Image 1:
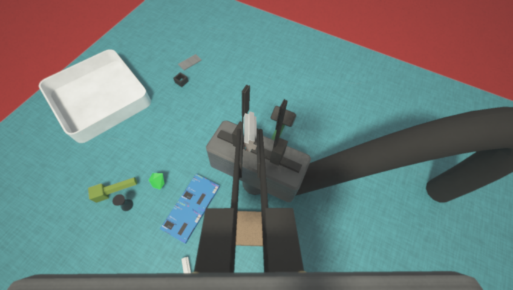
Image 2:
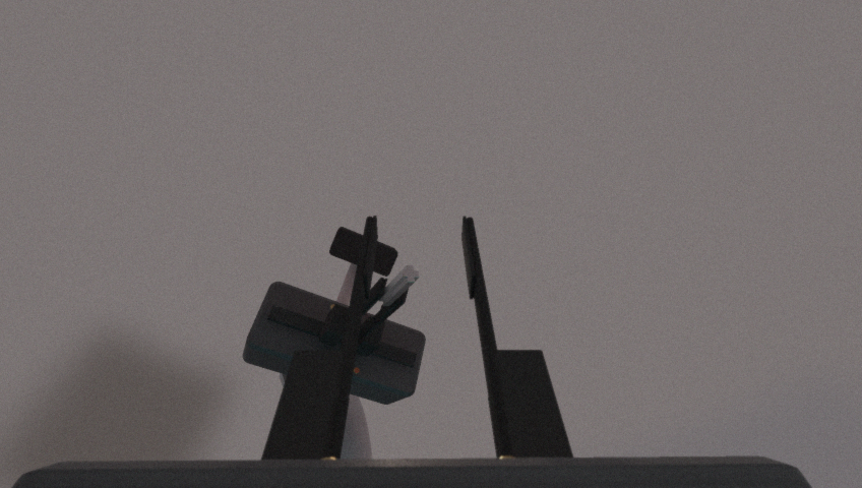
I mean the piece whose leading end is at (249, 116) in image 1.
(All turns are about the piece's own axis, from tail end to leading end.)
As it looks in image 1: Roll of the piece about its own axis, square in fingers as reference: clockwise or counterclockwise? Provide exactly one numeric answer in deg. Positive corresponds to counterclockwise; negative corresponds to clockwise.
-19
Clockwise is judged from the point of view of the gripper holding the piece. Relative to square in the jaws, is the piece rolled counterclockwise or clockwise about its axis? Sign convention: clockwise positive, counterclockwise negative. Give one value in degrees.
19
